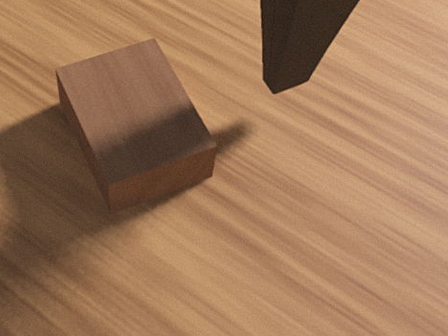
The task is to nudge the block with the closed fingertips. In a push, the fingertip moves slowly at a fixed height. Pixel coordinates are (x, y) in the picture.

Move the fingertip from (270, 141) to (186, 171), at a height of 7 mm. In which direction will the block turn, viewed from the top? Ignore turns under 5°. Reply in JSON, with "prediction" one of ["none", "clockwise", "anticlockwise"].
{"prediction": "clockwise"}
